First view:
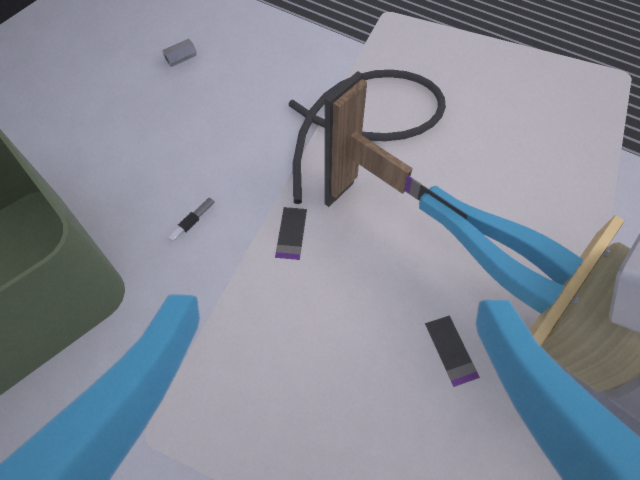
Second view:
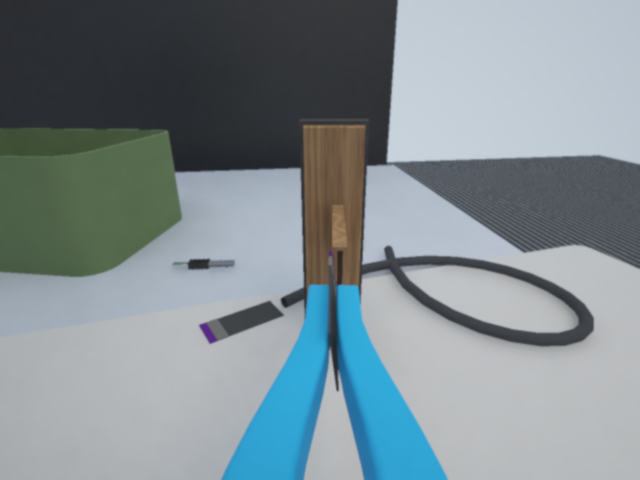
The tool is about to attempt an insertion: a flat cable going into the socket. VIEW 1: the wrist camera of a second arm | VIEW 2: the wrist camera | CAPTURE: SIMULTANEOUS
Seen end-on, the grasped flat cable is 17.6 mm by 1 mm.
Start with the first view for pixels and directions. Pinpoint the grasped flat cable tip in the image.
[405, 183]
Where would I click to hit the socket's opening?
[407, 181]
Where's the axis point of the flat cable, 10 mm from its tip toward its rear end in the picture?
[419, 192]
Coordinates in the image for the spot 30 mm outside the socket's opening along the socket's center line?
[448, 208]
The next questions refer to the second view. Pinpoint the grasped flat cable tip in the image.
[333, 274]
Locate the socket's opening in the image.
[339, 275]
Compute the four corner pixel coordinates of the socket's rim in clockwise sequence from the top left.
[337, 251], [342, 251], [341, 298], [336, 298]
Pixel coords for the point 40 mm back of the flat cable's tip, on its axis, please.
[333, 356]
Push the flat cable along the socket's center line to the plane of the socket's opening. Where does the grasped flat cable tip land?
[333, 273]
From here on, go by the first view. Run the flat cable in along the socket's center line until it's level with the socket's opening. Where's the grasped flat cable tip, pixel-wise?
[405, 182]
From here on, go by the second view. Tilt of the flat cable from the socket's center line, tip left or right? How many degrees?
0.0°
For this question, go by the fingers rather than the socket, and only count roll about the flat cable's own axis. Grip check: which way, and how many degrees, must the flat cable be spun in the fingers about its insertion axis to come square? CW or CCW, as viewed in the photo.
CW 7.0°
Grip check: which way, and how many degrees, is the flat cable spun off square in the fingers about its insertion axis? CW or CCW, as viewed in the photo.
CCW 7.0°
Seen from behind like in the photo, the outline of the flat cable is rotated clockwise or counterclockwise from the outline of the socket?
counterclockwise
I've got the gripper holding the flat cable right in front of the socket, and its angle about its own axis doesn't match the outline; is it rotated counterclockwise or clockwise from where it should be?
It's rotated 6.6° counterclockwise from where it should be.
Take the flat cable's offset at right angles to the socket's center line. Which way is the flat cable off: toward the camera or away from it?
Toward the camera, 0.7 mm.
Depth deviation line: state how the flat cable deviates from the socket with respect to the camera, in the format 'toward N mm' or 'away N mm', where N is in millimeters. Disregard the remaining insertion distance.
toward 0.7 mm
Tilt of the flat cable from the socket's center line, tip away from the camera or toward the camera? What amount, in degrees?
toward, 0.3°
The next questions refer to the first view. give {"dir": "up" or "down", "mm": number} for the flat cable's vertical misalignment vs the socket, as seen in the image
{"dir": "down", "mm": 1.3}
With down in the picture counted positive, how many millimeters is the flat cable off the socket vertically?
1.3 mm
